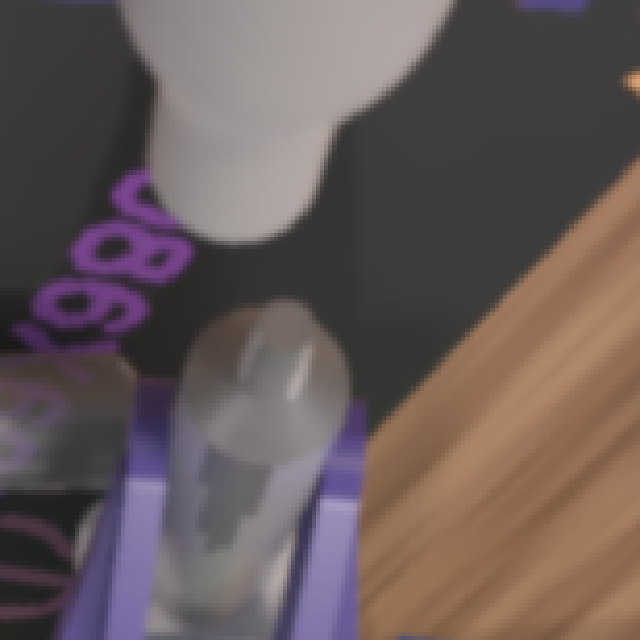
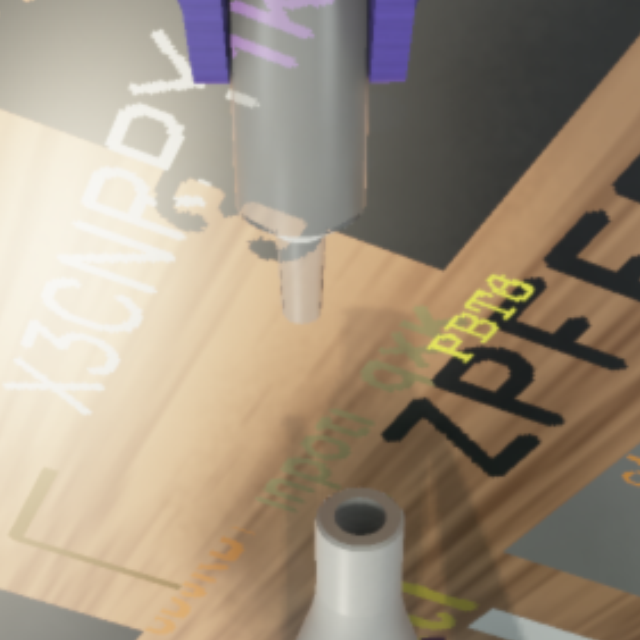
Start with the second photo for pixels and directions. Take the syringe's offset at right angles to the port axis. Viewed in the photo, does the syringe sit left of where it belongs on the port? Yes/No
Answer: Yes
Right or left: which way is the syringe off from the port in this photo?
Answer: It's off to the left.
